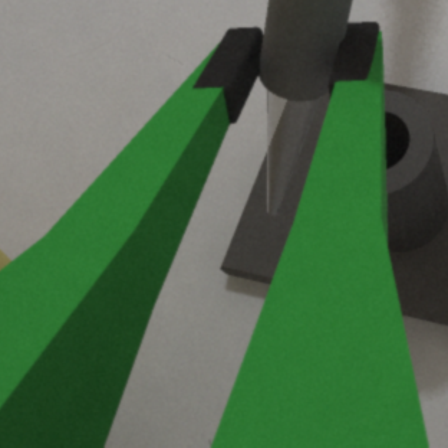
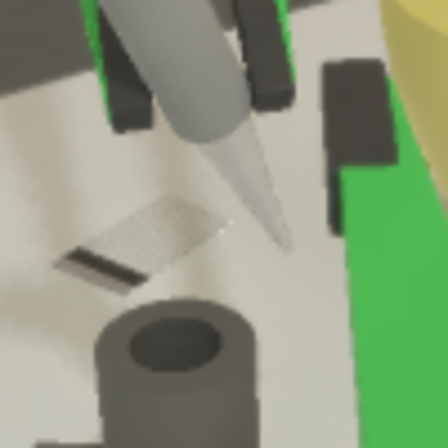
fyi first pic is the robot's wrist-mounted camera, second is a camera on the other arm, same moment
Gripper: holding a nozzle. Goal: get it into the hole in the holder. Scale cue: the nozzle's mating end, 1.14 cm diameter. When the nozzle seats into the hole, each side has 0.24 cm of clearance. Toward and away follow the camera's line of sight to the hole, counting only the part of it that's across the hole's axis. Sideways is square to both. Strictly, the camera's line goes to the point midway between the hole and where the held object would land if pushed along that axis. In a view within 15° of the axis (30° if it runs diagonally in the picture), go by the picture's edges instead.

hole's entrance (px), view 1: (377, 140)
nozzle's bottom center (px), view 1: (272, 211)
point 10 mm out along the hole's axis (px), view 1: (370, 123)
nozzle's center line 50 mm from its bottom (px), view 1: (302, 44)
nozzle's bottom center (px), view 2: (287, 249)
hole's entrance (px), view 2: (175, 344)
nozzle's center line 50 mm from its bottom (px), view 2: (195, 77)
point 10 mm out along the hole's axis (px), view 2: (172, 295)
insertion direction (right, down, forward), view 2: [0.00, 0.90, 0.43]
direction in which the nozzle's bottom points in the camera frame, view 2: [0.26, 0.63, 0.73]
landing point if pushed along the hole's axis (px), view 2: (288, 272)
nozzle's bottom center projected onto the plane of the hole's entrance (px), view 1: (278, 218)
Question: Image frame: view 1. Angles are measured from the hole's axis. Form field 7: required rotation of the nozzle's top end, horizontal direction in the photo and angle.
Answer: Left, 27°
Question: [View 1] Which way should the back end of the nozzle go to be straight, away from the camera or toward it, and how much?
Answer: Toward the camera, 7 degrees.
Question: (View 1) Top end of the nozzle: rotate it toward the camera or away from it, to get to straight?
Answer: Toward
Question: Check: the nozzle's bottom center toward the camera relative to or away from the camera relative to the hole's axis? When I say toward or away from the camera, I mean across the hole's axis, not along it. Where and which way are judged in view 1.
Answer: toward
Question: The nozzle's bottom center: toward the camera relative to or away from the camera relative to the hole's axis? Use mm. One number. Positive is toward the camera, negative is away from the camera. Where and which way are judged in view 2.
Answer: -20.4
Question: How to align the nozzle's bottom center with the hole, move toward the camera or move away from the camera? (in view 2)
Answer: toward
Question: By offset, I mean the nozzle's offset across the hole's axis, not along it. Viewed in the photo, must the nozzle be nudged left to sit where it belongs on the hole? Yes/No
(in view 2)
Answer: Yes
